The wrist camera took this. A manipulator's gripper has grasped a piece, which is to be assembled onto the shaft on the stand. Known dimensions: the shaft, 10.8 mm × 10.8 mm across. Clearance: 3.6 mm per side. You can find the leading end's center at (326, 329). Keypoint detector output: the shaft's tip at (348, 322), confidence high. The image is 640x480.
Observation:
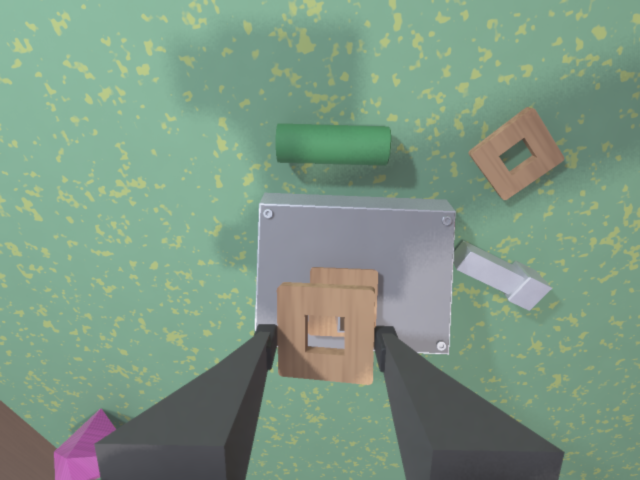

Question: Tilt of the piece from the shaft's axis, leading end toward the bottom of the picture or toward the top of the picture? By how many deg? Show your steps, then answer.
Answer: Leading end at (326, 329)
10 mm back along its center line: (323, 338)
If it were straight, that would be at (327, 335)
The difference has a component of 2.8 px toward the bottom of the picture
At about 2.26 px/mm, that's 2.8 / 2.26 = 1.2 mm
Its back end leans asin(1.2 / 10) = 7° that way, so its leading end points toward the top of the picture
Final answer: Up, 7 degrees
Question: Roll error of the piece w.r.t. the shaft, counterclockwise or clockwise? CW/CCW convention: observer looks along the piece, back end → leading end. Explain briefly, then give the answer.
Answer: Across its leading end, its midline runs from (281, 326) to (374, 332)
Matched to the shaft, that would run from (281, 324) to (374, 333)
So it's rolled about 2° counterclockwise
Final answer: Counterclockwise
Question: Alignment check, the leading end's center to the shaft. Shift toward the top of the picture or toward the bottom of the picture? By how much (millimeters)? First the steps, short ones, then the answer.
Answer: Leading end at (326, 329), shaft at (348, 322)
Gap along the axis ≈ 12.1 mm
Pushed straight on, it lands at (326, 322)
Its miss has a component of 0.1 px toward the bottom of the picture
Scale that way ≈ 1.98 px/mm
Offset = 0.1 / 1.98 = 0.1 mm
Final answer: Up, 0.1 mm
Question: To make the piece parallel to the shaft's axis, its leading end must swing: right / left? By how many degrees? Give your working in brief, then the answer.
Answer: Leading end at (326, 329)
10 mm back along its center line: (323, 338)
If it were straight, that would be at (327, 335)
The difference has a component of 3.7 px left
At about 2.27 px/mm, that's 3.7 / 2.27 = 1.6 mm
Its back end leans asin(1.6 / 10) = 9° that way, so its leading end points right
Final answer: Left, 9 degrees
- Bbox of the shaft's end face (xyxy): [339, 313, 357, 331]
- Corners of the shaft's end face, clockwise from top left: (340, 313), (357, 314), (356, 331), (339, 330)
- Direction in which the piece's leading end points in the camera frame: [0.17, -0.14, 0.98]
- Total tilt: 12 degrees
